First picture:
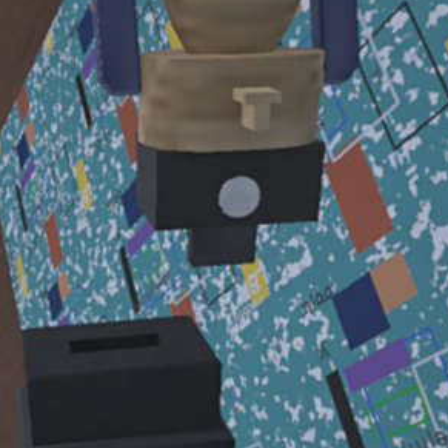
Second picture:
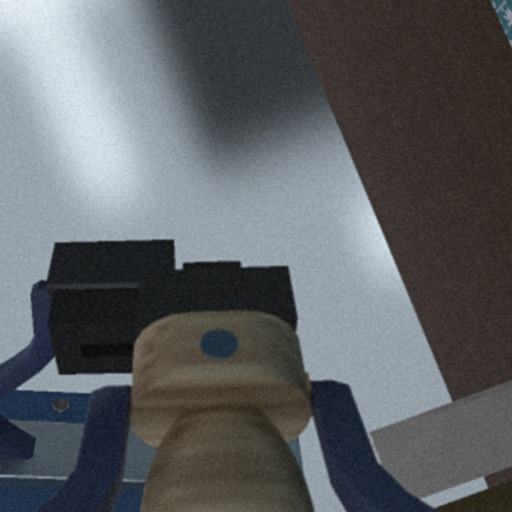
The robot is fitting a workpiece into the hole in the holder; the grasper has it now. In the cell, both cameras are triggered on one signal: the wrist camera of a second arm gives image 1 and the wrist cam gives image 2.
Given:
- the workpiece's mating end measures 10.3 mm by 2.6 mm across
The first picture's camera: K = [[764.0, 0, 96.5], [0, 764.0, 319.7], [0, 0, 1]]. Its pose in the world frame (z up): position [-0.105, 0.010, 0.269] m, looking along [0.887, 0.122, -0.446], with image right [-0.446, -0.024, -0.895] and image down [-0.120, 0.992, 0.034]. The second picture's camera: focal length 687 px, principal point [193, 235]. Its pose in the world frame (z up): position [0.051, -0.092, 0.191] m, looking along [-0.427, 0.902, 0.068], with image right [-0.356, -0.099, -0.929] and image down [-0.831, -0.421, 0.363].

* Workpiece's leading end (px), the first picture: [220, 263]
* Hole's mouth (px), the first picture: [115, 343]
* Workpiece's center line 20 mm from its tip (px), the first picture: [226, 133]
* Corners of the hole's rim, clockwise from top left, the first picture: [68, 340], [158, 333], [164, 345], [71, 353]
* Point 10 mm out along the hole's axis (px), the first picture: [113, 267]
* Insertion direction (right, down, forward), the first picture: [0.03, 0.92, 0.38]
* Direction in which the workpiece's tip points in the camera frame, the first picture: [0.02, 0.92, 0.40]
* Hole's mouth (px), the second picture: [110, 350]
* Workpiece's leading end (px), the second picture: [211, 266]
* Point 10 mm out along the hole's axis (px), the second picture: [106, 391]
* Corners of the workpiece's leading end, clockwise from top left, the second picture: [183, 262], [239, 260], [239, 270], [184, 272]
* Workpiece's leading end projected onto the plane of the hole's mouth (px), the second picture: [211, 260]
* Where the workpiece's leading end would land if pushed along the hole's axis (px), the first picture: [220, 272]
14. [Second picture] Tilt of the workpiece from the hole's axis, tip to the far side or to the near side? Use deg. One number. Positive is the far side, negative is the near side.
-1
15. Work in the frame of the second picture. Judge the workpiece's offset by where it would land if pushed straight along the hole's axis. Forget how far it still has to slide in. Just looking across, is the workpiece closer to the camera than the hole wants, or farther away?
closer
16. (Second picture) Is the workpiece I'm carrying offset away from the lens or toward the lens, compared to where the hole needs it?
It's offset toward the lens.
